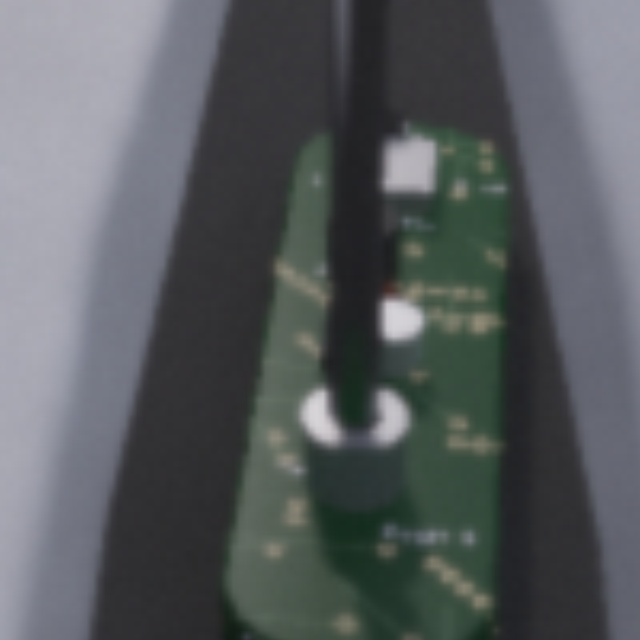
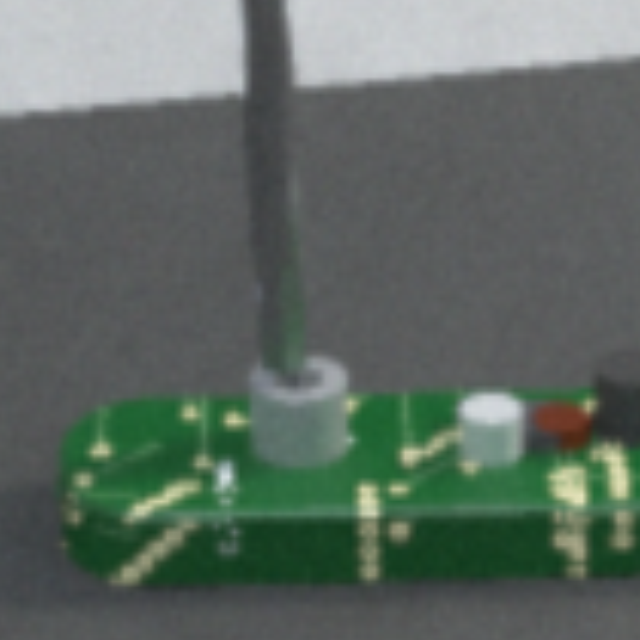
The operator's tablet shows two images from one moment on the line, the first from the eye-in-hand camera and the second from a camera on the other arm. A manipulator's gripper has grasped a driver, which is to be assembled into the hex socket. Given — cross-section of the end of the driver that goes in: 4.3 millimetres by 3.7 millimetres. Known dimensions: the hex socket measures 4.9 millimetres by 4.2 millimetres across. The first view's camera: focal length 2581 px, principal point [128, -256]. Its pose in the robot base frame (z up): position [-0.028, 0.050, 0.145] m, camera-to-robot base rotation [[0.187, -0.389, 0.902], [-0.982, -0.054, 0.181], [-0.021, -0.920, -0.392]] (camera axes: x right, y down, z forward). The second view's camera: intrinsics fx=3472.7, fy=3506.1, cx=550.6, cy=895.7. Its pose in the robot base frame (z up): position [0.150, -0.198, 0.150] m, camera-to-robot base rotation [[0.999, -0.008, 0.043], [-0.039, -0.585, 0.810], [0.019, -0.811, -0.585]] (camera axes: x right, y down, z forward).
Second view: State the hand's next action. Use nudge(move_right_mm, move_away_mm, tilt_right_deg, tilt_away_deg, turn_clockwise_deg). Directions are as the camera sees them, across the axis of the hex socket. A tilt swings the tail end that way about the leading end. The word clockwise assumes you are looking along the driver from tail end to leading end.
nudge(1.2, 0.0, 1, 0, 4)
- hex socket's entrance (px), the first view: [355, 415]
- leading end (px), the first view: [354, 412]
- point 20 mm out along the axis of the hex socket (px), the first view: [359, 204]
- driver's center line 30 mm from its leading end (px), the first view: [358, 90]
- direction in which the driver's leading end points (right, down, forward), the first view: [0.03, 0.91, 0.41]
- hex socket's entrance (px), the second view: [298, 378]
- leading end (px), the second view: [283, 364]
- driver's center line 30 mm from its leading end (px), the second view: [264, 21]
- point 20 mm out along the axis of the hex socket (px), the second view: [293, 155]
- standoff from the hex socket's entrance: 1.3 mm
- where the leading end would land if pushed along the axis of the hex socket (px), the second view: [284, 378]
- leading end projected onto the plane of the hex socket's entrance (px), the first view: [353, 425]
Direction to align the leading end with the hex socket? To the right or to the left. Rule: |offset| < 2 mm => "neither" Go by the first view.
neither
